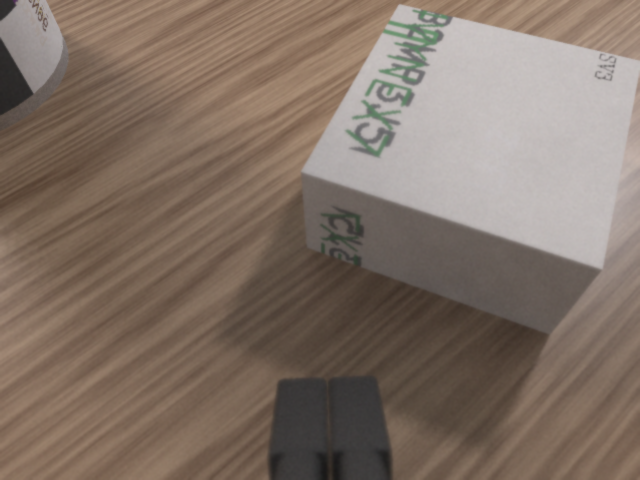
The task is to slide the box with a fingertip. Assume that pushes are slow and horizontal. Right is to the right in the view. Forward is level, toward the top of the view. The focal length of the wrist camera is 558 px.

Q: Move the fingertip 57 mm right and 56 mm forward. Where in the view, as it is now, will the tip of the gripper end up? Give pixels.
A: [556, 183]

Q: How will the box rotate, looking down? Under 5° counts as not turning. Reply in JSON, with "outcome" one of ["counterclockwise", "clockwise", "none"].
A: {"outcome": "counterclockwise"}

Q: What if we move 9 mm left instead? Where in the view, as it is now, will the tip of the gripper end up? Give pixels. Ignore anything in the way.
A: [281, 412]

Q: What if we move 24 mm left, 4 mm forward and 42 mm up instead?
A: [153, 295]
